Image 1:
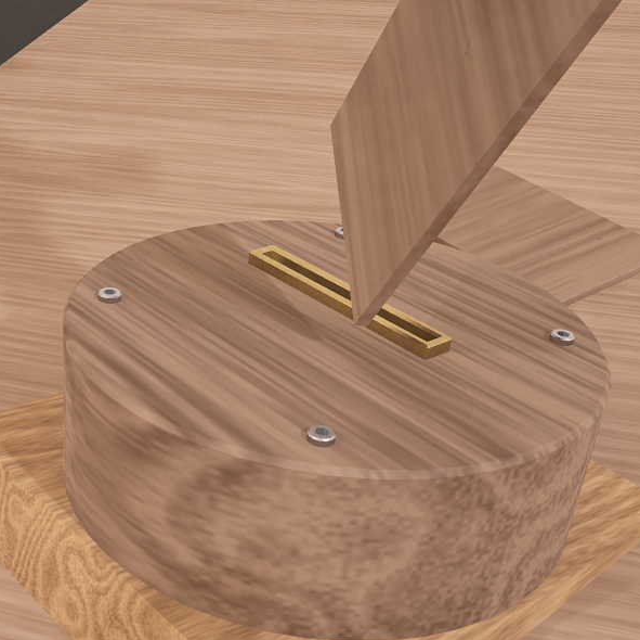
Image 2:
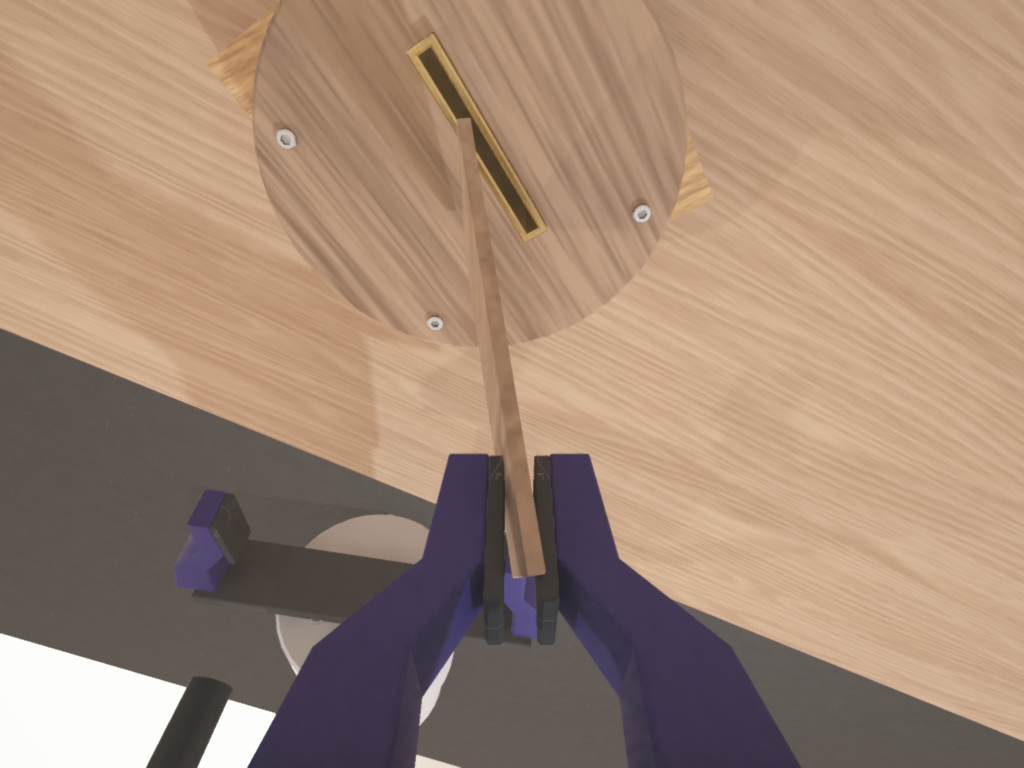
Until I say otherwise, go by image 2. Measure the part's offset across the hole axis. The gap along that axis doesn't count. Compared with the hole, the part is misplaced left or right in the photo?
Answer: Left

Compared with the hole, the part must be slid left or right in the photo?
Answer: Right

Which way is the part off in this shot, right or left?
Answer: It's off to the left.

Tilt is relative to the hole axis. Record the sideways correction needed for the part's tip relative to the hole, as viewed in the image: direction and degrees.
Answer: Right, 14°

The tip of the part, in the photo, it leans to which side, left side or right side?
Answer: left

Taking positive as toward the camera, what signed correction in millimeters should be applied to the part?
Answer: +5 mm

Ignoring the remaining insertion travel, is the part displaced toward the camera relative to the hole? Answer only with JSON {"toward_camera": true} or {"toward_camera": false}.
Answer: {"toward_camera": false}

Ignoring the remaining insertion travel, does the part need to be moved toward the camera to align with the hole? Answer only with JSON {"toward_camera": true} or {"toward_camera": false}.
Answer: {"toward_camera": true}

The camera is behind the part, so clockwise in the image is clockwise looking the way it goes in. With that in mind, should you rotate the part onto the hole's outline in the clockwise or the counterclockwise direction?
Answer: Rotate it in the counterclockwise direction.

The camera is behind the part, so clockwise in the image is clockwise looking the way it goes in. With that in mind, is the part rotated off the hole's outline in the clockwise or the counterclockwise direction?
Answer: It's rotated off in the clockwise direction.

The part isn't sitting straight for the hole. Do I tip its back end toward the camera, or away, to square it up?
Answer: Toward

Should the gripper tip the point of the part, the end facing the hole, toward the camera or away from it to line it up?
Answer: Away from it
